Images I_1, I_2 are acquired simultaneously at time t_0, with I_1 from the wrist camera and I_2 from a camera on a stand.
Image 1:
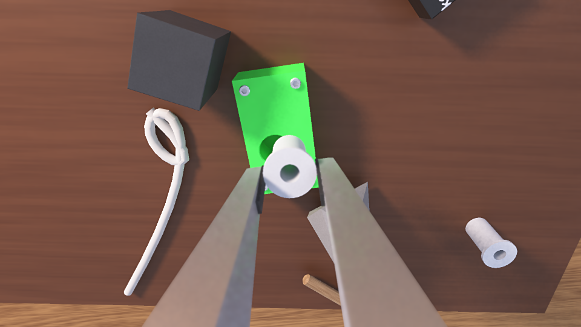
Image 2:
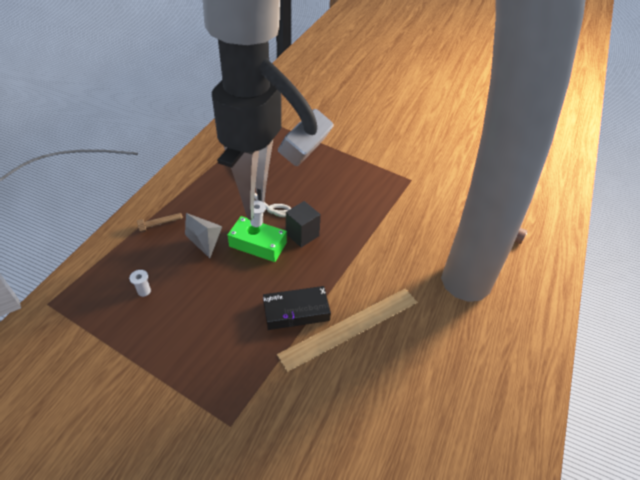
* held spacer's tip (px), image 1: [289, 151]
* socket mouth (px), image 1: [275, 150]
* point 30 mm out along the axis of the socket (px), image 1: [273, 175]
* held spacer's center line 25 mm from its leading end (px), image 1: [289, 169]
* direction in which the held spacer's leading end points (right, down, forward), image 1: [-0.01, -0.33, 0.94]
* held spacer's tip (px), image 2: [256, 222]
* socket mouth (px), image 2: [253, 229]
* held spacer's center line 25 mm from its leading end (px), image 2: [256, 209]
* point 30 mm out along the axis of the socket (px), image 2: [252, 213]
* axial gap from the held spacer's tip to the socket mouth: 28 mm
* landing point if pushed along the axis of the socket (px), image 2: [257, 237]
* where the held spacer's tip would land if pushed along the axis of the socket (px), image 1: [289, 130]

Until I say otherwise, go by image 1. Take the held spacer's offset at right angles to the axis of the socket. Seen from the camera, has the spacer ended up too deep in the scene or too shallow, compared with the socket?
Too shallow

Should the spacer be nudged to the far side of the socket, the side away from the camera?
Yes

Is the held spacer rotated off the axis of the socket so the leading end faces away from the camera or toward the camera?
away

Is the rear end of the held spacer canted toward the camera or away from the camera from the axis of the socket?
toward

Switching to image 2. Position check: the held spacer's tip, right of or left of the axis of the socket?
right

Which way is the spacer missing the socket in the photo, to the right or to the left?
It's missing it to the right.
